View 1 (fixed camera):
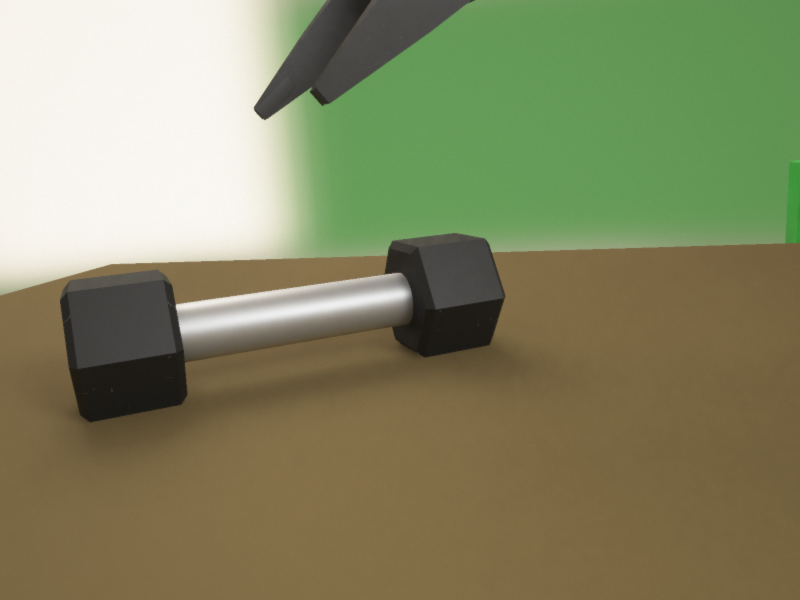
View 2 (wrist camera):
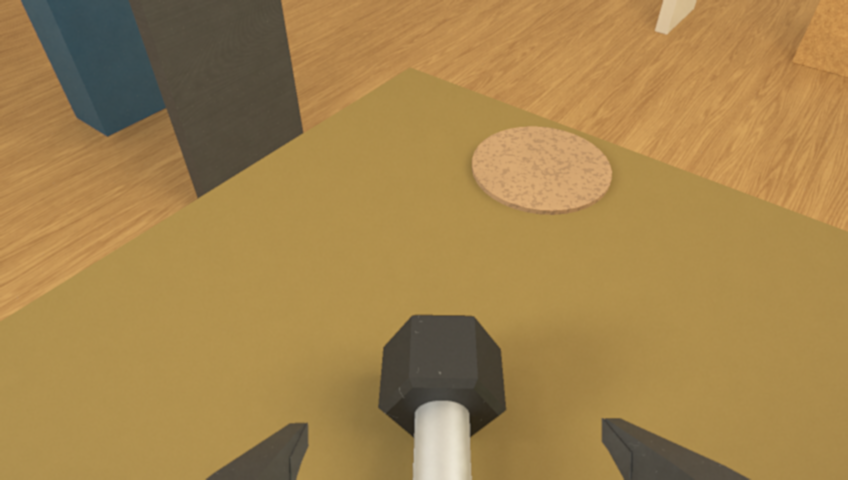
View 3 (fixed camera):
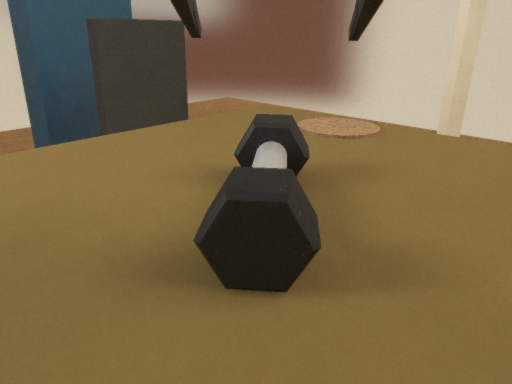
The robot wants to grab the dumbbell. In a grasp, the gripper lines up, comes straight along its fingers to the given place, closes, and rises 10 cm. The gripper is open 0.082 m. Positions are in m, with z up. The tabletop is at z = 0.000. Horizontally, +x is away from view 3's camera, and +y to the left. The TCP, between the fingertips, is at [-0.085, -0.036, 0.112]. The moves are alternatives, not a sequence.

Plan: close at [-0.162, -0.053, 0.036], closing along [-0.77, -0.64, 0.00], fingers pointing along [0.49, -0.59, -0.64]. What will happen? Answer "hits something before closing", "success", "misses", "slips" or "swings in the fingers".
hits something before closing

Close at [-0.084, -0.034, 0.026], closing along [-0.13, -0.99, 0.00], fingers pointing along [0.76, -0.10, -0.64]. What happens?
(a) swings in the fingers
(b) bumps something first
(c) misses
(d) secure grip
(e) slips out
d

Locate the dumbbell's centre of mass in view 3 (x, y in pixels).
[267, 179]

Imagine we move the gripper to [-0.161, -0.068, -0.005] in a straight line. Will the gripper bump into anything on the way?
Yes

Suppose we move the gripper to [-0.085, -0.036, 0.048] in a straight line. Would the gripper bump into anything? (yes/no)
no

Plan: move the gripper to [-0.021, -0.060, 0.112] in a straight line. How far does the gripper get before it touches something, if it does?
All the way
